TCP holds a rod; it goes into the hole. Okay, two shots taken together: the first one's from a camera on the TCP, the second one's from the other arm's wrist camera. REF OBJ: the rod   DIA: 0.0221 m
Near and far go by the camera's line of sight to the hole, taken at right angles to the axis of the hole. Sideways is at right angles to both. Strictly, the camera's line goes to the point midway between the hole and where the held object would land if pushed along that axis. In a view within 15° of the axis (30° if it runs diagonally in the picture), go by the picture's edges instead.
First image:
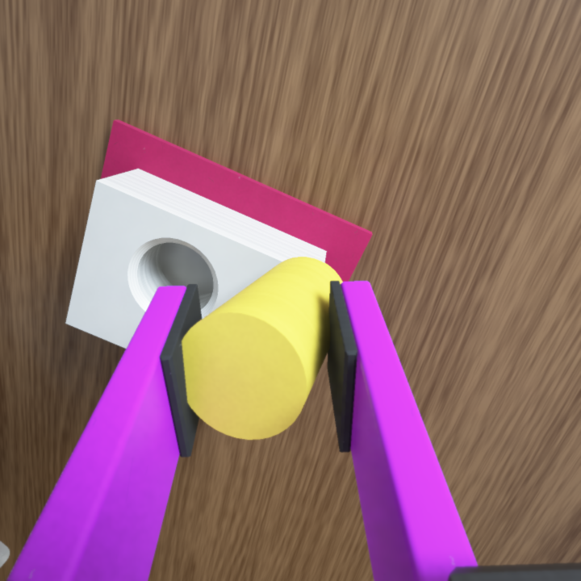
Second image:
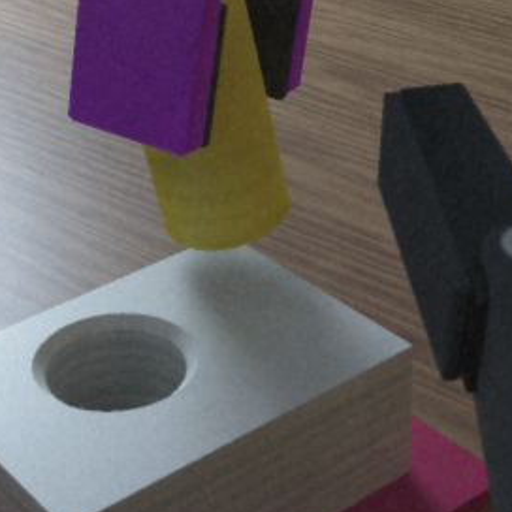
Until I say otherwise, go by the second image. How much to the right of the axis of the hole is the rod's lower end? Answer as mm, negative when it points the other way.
+20.0

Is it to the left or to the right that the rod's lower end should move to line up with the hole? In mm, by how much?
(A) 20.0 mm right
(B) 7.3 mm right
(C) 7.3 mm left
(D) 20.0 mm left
D

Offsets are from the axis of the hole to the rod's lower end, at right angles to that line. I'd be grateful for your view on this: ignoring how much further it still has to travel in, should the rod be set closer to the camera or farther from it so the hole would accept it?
closer

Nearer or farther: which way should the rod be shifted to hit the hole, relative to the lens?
Nearer

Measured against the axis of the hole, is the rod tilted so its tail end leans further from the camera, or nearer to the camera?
Nearer

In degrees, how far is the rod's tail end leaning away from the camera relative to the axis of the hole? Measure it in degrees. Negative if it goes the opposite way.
-3

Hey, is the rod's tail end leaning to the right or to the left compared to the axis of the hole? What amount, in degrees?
Left, 10 degrees

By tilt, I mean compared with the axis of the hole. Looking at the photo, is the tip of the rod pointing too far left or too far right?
It's pointing too far right.
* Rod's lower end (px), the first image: [303, 299]
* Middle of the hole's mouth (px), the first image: [172, 283]
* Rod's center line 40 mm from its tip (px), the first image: [248, 366]
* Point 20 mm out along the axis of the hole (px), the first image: [141, 314]
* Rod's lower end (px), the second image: [227, 212]
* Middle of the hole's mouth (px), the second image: [115, 359]
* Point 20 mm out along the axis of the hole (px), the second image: [105, 249]
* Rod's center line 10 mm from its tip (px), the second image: [215, 164]
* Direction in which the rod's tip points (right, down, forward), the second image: [0.25, 0.84, 0.48]
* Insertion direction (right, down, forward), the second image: [0.07, 0.90, 0.44]
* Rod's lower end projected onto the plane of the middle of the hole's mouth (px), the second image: [229, 247]
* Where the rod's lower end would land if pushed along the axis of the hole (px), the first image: [306, 288]

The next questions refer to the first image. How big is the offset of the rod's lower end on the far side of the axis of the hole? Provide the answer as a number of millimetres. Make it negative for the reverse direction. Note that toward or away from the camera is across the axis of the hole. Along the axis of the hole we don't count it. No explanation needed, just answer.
-19.7

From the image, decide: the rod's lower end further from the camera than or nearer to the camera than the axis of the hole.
Nearer
